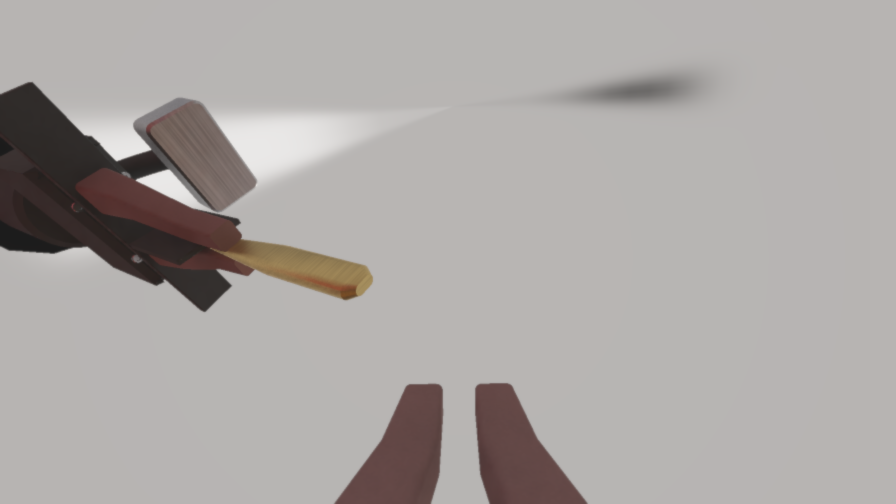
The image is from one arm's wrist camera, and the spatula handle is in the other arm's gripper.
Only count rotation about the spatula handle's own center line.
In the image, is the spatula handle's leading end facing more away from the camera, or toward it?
toward

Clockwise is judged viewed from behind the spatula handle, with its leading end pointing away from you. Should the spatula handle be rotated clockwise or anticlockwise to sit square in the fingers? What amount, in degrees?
7° clockwise

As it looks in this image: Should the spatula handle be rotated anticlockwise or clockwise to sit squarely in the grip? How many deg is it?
7° anticlockwise

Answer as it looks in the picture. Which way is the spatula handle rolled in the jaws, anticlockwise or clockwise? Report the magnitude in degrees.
7° clockwise

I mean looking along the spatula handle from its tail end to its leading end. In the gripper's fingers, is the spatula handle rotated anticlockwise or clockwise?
anticlockwise
